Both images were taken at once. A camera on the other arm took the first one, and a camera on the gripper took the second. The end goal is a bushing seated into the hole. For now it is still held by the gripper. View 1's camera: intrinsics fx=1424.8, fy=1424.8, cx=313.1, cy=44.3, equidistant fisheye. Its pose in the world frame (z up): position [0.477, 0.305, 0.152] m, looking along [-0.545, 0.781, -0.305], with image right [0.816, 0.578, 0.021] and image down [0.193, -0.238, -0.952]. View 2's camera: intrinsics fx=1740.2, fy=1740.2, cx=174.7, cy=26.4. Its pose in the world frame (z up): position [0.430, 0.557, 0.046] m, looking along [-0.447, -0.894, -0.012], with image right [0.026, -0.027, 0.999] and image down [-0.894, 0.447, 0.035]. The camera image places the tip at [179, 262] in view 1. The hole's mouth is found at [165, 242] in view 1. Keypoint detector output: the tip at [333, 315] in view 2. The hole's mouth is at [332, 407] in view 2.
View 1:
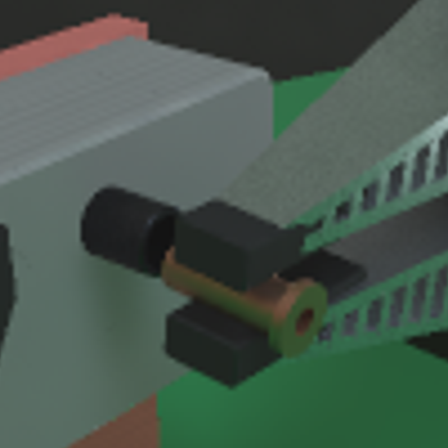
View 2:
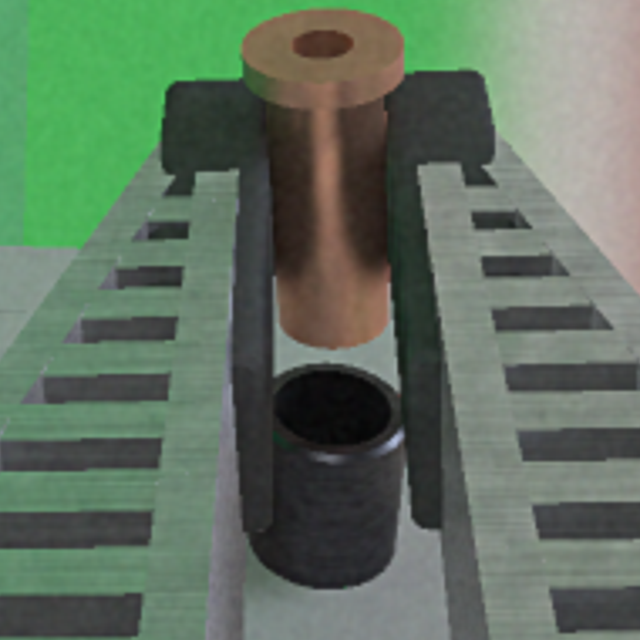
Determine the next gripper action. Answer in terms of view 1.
Tilt the bushing's tail end 5 degrees up in the image and 3 degrees closer to the camera, pivoting on its tip. Shift the bushing 2.0 mm up in the image and 2.8 mm farther from the camera. Then slide it straight in.
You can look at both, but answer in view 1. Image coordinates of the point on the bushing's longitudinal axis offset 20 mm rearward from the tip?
[287, 313]
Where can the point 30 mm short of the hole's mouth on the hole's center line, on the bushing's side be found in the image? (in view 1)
[326, 299]
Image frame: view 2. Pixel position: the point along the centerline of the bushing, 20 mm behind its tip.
[323, 81]
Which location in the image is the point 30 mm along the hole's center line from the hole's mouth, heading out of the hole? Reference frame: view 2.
[362, 51]
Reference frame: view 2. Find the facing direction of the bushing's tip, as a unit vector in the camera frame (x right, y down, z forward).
[0.07, 0.89, 0.45]
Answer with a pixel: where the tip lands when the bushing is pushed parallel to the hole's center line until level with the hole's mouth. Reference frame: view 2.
[328, 378]
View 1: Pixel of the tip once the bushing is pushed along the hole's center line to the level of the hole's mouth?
[150, 251]
